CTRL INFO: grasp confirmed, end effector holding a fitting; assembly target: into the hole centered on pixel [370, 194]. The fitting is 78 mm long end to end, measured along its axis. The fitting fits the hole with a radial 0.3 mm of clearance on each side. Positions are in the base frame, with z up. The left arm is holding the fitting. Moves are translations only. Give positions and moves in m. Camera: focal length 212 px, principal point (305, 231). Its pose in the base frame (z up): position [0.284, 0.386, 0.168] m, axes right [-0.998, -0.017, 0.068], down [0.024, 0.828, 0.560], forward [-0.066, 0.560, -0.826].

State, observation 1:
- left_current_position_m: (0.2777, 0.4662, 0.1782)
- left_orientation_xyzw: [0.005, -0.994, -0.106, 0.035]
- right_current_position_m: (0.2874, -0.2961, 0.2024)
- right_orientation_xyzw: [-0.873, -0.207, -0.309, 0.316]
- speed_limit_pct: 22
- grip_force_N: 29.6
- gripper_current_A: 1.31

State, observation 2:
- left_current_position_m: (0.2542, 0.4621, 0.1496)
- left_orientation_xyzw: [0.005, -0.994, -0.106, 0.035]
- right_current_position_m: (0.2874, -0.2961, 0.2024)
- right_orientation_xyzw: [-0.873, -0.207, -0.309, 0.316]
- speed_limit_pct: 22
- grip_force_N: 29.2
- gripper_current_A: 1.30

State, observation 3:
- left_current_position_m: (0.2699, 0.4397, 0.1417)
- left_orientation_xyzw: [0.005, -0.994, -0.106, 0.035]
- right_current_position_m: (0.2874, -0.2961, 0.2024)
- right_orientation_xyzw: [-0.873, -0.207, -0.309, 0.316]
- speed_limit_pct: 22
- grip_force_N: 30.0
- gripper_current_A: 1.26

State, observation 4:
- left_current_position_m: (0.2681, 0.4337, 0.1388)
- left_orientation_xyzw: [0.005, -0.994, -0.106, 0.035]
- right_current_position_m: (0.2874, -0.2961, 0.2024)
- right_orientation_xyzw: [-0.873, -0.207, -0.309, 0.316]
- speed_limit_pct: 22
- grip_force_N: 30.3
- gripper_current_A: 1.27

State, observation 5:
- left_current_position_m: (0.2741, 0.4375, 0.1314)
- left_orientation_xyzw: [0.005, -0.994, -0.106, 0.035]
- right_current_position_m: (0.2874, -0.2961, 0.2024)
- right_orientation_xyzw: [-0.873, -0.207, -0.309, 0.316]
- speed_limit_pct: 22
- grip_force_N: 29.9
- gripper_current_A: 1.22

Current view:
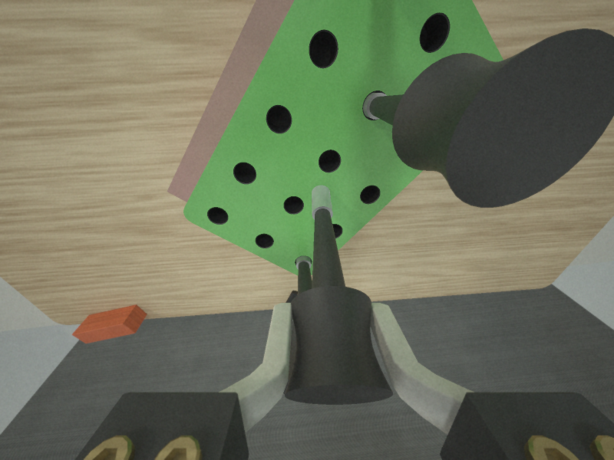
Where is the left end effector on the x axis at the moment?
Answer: 0.2741 m
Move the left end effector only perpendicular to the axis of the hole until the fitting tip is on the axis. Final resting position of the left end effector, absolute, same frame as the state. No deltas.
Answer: (0.2492, 0.4394, 0.1314)
